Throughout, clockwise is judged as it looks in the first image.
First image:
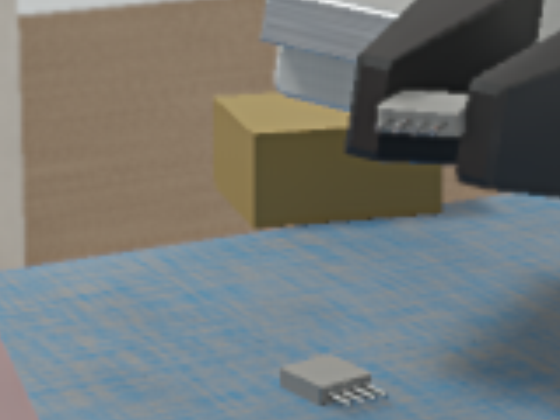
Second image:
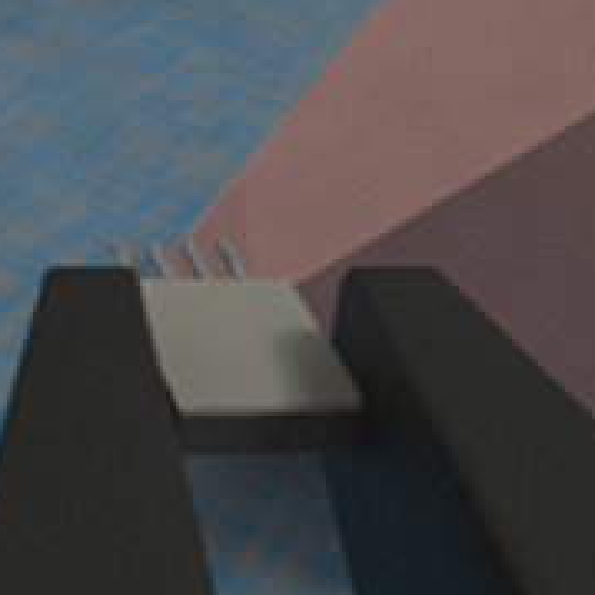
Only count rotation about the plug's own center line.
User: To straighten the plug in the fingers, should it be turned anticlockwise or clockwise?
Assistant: clockwise
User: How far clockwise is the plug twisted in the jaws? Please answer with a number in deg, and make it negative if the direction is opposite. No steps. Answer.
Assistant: -7
